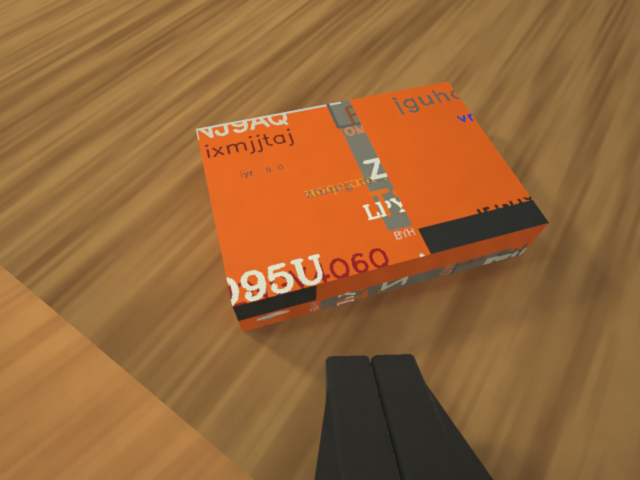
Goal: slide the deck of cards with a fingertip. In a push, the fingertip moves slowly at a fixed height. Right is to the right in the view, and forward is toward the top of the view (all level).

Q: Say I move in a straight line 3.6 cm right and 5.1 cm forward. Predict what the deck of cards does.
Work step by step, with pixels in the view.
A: The push goes from (368, 389) to (475, 215).
In the view, it goes mostly up.
The center of mass is at (357, 191). Projected to the push's height, it's at (358, 184).
The push's line passes right of the center of mass.
Pushing up, right of the center of mass, turns it counterclockwise.
Answer: It slides, and turns counterclockwise by about 20° (seen from above).

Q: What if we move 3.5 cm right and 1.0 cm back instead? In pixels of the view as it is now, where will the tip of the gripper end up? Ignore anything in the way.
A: (528, 437)

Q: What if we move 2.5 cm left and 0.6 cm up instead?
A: (260, 382)
